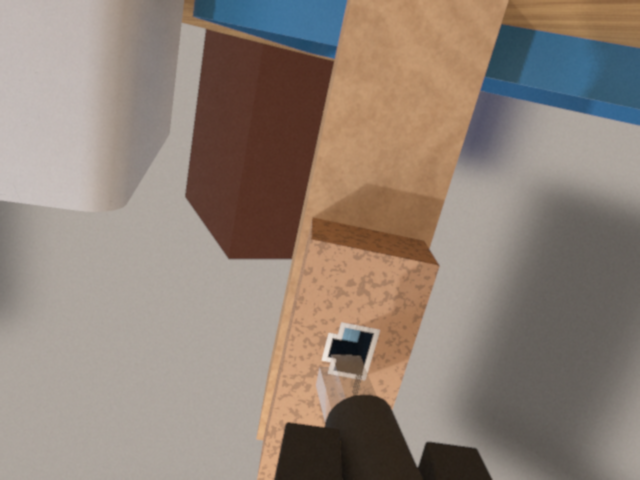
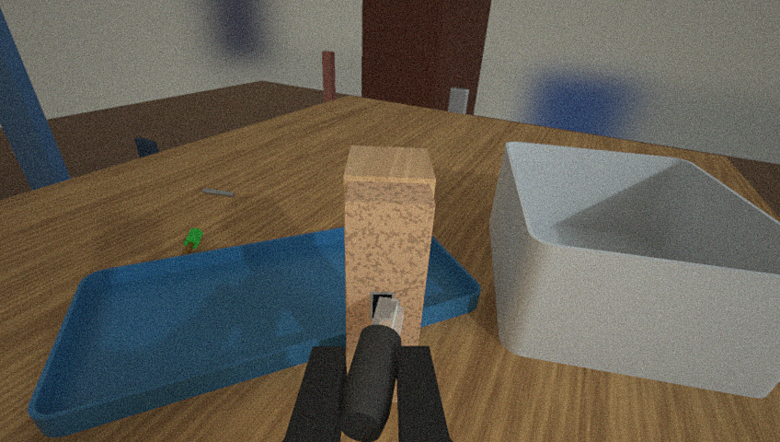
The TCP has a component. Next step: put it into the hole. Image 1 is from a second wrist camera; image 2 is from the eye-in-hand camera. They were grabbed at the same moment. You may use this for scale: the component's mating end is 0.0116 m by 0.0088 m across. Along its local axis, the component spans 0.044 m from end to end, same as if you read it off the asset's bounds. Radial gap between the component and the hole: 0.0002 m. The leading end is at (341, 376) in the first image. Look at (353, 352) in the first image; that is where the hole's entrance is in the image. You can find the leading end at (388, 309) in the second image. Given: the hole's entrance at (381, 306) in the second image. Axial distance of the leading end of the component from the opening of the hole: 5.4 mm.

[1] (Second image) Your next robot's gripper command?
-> Swing the component's rear end 10.1° right, pivoting on its leading end. Twist it 2.7° clockwise, as seen from its rear end. Move the component 2.6 mm left and 3.4 mm away from the camera. Then push it straight in.
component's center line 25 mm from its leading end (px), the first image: (370, 465)
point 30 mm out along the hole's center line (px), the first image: (365, 448)
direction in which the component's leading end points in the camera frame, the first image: [-0.17, -0.37, 0.91]
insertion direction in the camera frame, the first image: [0.00, -0.34, 0.94]
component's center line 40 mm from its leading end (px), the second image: (363, 412)
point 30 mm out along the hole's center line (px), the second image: (381, 374)
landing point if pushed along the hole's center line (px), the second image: (388, 299)
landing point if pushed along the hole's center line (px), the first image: (340, 362)
